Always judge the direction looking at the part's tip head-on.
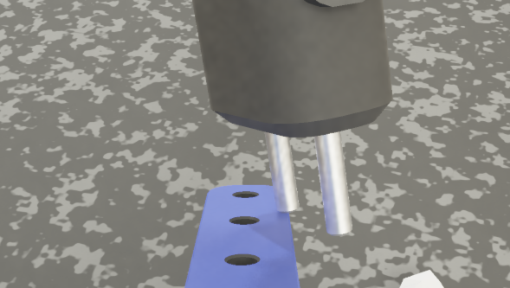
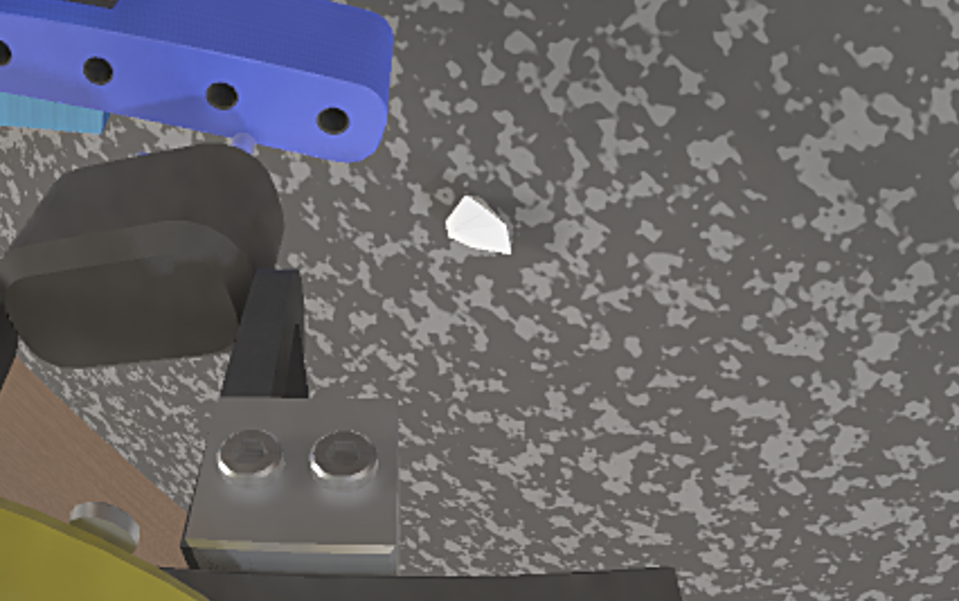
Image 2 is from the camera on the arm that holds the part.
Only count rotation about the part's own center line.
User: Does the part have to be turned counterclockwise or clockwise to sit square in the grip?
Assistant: Counterclockwise

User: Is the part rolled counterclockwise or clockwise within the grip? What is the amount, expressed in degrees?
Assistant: 8.8 degrees clockwise

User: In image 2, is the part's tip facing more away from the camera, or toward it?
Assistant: Away
